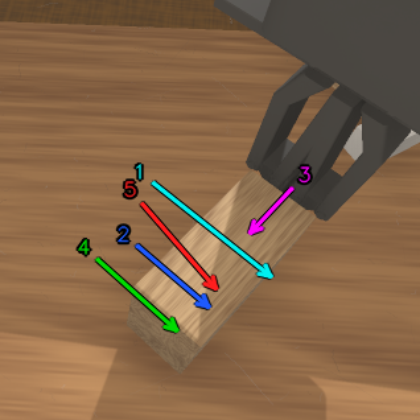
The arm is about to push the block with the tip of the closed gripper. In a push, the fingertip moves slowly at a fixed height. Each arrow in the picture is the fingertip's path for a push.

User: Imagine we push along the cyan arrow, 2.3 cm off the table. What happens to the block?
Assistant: It slides, and turns clockwise by about 55° (seen from above).
